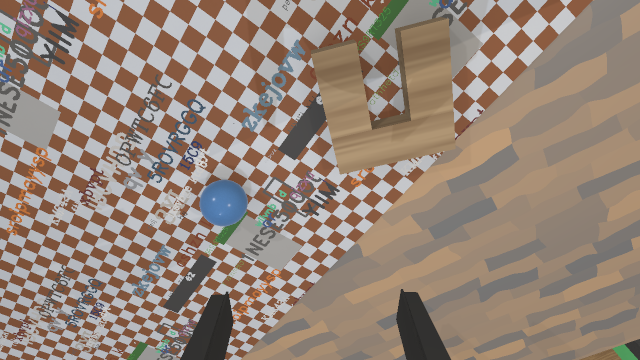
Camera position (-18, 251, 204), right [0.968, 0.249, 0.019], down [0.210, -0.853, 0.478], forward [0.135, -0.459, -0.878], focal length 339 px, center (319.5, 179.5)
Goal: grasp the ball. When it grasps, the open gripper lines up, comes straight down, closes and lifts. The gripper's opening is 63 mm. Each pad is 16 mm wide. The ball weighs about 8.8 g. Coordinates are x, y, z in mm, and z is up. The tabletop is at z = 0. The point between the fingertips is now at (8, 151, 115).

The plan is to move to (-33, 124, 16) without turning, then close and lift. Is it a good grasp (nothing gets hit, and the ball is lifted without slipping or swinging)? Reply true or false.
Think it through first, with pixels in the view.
Open fingertips: (195, 202) and (292, 202)
Their height above the table: 16 mm
Way in: clear.
The fingers overlap it by 14 mm from their tips.
Width at the pads: 29 mm
Once gripped, the pads press on it about 10° from head-on.
Weight: about 8.8 g
Center of mass: (224, 202), 1 mm horizontally from the middle of where it's gripped
The pads can hold that.
Answer: true

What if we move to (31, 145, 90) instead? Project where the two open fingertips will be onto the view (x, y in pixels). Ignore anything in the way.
(291, 280) and (428, 279)

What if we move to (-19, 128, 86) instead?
(180, 281) and (313, 279)
